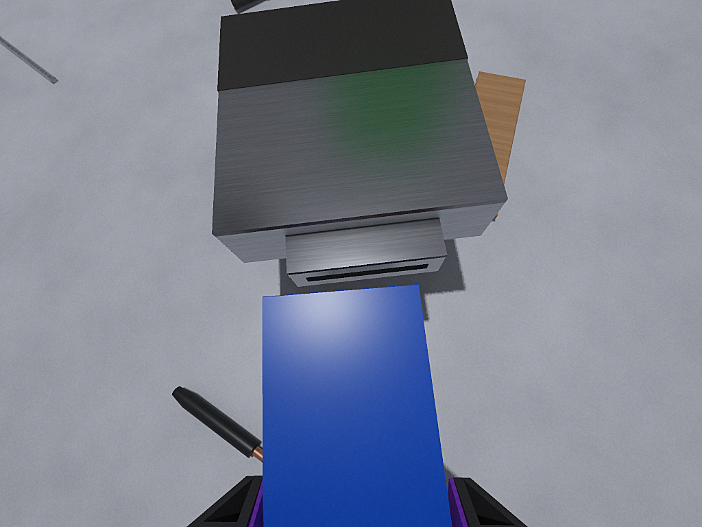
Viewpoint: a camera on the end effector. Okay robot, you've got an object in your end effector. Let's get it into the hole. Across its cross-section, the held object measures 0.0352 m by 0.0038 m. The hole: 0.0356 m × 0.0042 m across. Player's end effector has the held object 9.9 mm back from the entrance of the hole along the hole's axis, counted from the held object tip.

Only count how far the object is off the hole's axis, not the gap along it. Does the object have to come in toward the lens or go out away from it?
out
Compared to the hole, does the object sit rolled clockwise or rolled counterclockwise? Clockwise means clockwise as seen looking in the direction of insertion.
Clockwise
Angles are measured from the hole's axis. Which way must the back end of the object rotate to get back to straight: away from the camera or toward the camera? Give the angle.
Toward the camera, 3°
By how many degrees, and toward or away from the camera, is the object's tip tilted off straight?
3 degrees, toward the camera.
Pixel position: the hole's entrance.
[367, 272]
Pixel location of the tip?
[340, 291]
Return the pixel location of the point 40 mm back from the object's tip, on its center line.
[354, 492]
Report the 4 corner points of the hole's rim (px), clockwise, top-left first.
[305, 277], [429, 263], [426, 268], [308, 281]
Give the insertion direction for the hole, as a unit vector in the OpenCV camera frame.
[-0.10, -0.94, 0.34]
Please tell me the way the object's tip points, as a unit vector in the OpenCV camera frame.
[-0.08, -0.96, 0.28]
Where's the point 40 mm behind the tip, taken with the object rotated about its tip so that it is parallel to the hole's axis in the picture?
[359, 496]
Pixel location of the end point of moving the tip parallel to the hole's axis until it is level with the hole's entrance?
[337, 252]
